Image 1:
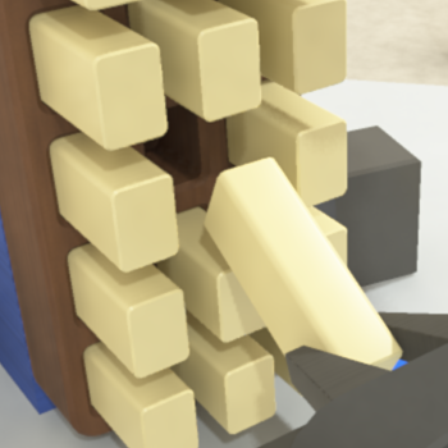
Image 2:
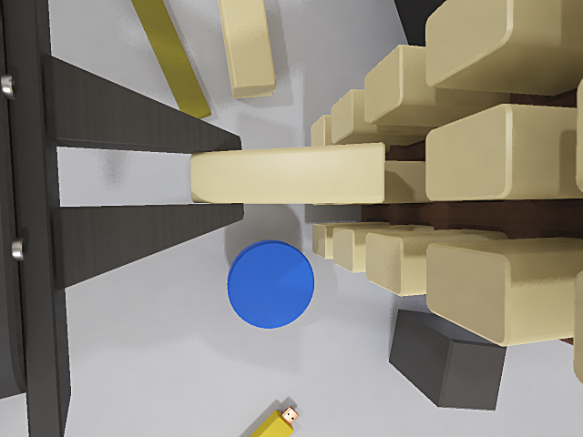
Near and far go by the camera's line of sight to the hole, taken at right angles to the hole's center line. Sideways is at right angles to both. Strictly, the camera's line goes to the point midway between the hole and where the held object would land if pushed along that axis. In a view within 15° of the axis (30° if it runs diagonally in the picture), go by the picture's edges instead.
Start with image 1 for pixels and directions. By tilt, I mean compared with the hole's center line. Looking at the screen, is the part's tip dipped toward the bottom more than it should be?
No

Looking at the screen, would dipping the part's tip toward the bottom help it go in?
Yes

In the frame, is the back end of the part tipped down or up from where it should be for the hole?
down

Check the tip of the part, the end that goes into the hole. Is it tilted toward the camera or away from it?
Toward the camera

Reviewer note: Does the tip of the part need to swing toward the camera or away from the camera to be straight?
The tip needs to swing 20° away from the camera.

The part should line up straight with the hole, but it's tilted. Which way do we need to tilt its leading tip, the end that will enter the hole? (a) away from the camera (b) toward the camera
a
